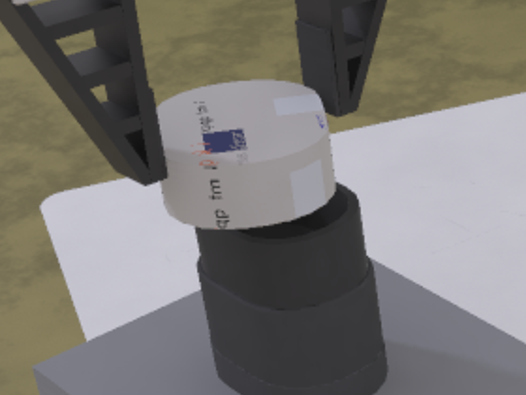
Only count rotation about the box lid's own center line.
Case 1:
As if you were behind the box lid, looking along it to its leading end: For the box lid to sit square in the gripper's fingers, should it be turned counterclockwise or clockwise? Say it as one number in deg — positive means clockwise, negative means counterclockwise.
-30

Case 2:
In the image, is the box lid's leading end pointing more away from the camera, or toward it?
Away

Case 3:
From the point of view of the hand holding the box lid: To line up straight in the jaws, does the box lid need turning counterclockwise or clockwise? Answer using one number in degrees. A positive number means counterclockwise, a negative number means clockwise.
30
